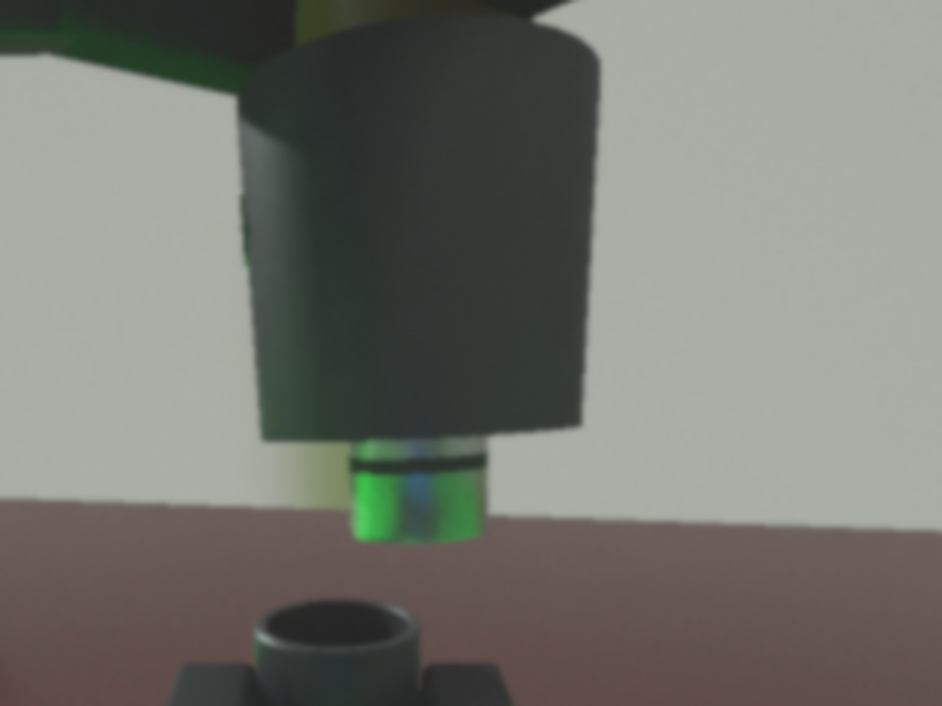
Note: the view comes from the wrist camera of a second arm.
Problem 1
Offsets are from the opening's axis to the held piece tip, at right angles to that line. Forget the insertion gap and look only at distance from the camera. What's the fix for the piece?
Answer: Move it away from the camera.

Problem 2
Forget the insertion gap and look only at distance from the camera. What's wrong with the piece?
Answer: Too close to the camera.

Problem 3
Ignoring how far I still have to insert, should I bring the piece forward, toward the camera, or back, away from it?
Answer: I should bring it back.

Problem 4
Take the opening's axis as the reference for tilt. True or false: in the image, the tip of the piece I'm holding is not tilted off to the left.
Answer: True

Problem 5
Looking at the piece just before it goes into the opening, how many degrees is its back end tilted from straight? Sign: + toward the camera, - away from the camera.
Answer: -3°

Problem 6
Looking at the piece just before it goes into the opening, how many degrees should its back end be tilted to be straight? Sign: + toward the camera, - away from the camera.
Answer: +3°

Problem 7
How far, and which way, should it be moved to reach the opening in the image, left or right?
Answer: 10 mm left
